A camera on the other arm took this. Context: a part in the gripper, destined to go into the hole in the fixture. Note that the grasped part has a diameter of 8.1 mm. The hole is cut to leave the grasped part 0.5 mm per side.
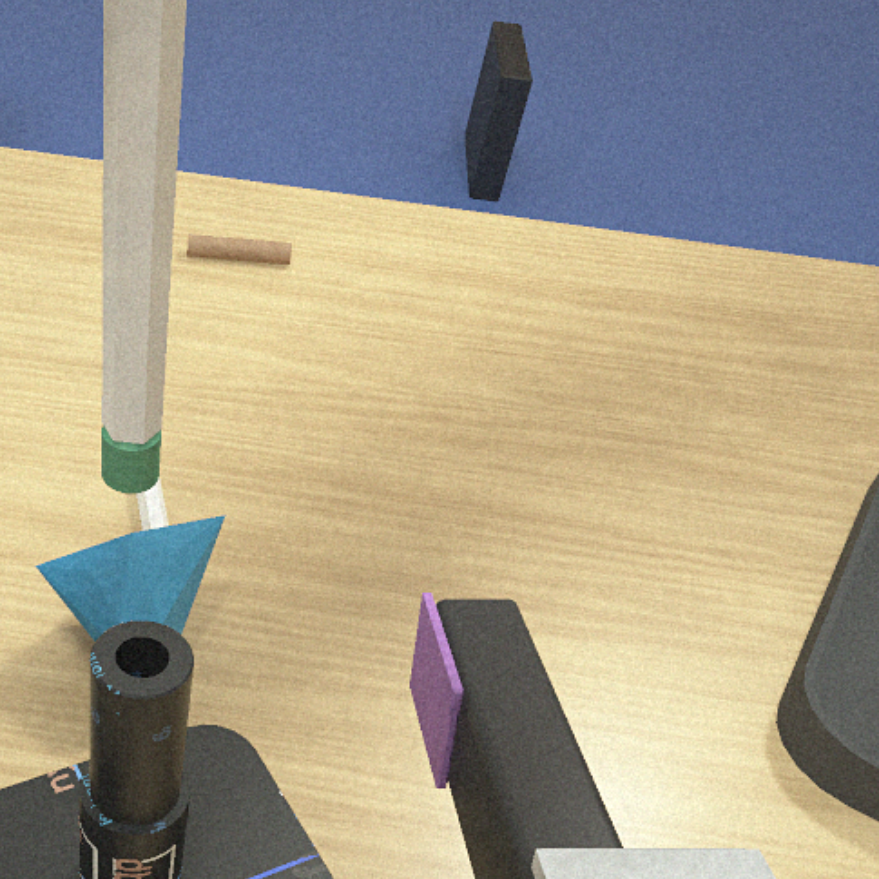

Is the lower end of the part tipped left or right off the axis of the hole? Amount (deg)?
0 degrees

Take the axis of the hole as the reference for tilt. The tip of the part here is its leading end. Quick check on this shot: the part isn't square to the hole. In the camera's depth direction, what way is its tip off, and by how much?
Away from the camera, 3°

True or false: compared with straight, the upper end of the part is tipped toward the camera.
True

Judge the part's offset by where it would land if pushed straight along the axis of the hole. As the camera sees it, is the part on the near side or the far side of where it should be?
the near side

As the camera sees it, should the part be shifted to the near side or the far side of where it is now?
the far side
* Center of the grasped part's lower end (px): (130, 479)
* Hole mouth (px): (142, 656)
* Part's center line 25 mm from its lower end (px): (134, 328)
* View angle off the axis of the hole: 41 degrees
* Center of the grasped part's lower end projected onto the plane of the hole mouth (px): (123, 659)
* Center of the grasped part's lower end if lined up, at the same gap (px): (152, 476)
